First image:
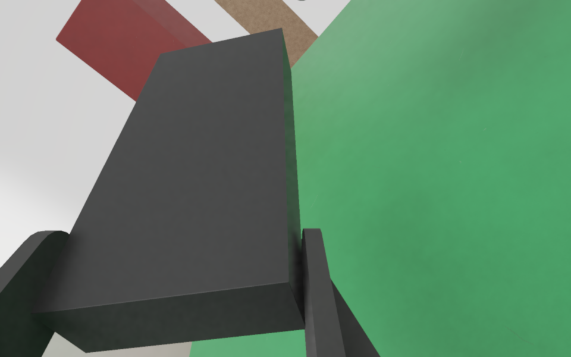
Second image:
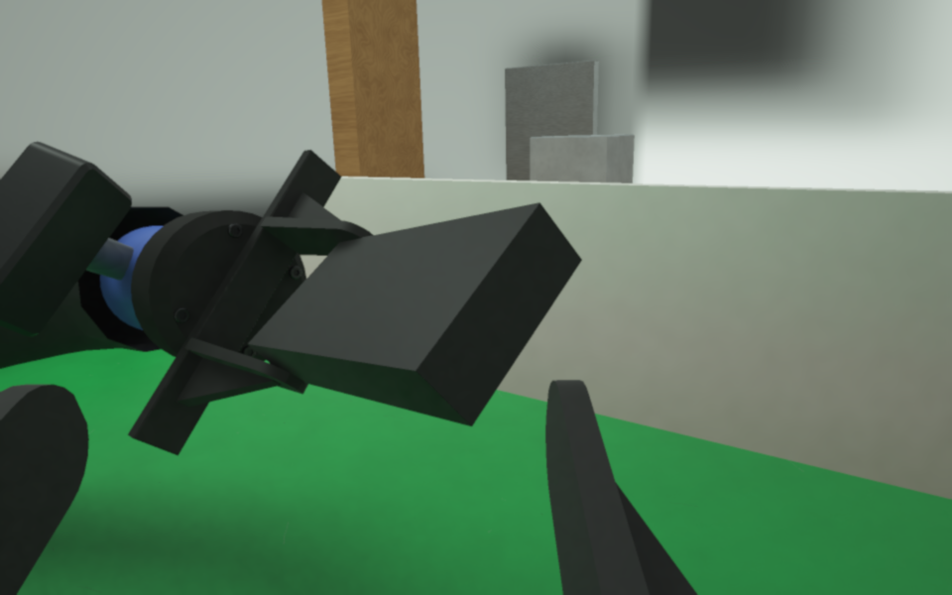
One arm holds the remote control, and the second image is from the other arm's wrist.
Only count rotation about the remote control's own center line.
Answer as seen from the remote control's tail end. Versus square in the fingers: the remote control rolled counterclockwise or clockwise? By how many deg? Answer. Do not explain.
Counterclockwise, 12 deg
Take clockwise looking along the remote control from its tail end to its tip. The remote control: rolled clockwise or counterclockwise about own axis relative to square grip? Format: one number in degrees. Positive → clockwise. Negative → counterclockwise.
-12
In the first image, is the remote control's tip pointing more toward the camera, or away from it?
Away
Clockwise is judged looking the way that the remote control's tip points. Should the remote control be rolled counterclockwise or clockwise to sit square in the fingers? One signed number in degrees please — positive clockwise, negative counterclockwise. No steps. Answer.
12
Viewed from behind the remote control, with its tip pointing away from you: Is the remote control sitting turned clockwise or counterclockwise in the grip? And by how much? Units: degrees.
Counterclockwise, 12 deg
